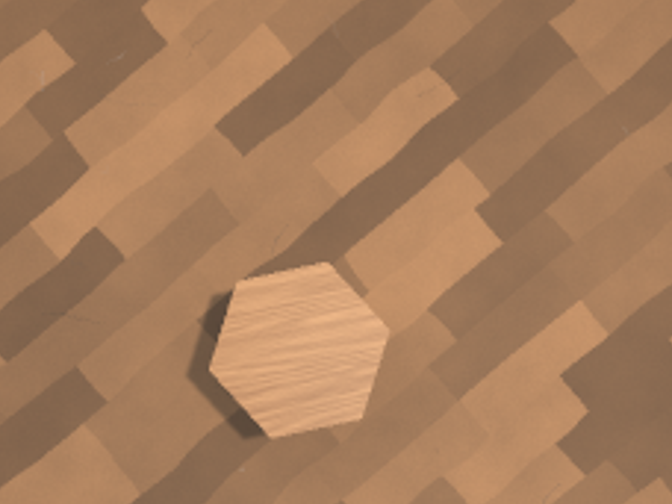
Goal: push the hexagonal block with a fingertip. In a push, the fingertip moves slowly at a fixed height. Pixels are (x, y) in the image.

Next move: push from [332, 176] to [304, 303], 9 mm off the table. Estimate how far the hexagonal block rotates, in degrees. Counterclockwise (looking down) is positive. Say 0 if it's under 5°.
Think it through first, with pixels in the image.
In the image, it goes mostly down.
The center of mass is at [295, 353].
The push's line passes through the center of mass.
Pushing down, through the center of mass, slides it with almost no turn.
Answer: 0
